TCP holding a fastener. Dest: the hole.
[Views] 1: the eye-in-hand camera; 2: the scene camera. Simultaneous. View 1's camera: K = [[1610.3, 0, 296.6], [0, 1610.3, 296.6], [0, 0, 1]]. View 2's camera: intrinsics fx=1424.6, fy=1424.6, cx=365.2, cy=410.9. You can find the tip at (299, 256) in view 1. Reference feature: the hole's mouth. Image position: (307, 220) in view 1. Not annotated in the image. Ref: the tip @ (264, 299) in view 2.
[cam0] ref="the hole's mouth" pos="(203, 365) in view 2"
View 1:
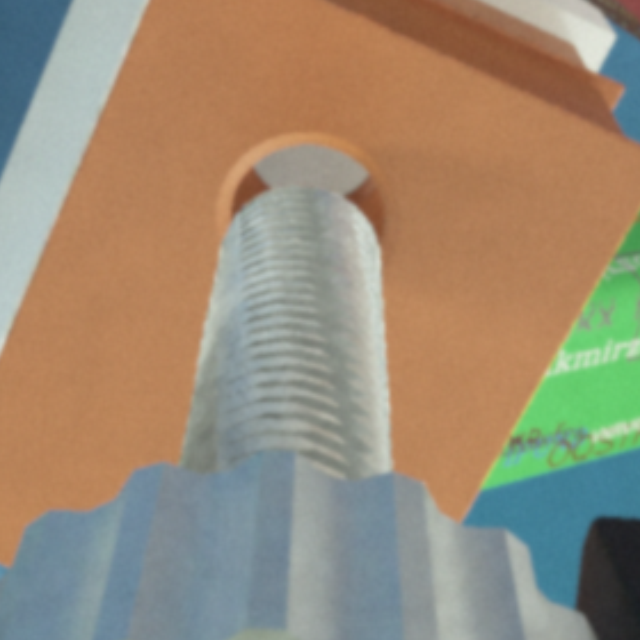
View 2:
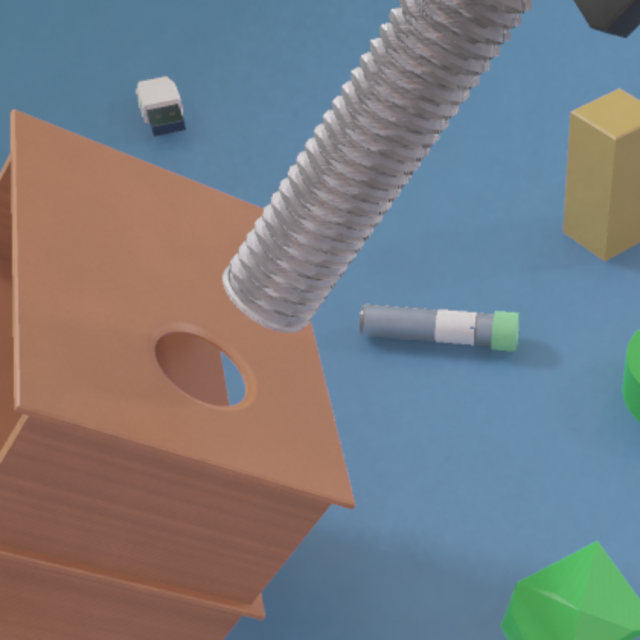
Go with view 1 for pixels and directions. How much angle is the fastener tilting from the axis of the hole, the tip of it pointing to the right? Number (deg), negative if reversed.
0
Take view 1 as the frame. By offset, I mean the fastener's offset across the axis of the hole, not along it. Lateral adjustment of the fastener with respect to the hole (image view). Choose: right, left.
Right
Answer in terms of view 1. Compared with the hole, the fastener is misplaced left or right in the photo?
Left
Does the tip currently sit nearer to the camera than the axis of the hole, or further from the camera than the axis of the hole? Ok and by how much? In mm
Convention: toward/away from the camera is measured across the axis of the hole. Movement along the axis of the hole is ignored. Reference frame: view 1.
3.1 mm nearer
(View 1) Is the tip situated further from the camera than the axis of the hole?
No
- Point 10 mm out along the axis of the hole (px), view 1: (305, 246)
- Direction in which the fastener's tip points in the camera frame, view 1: [0.02, -0.38, 0.92]
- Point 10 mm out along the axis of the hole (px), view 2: (226, 331)
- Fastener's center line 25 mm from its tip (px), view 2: (328, 204)
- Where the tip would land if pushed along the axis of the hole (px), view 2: (212, 376)
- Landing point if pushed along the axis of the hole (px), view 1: (304, 199)
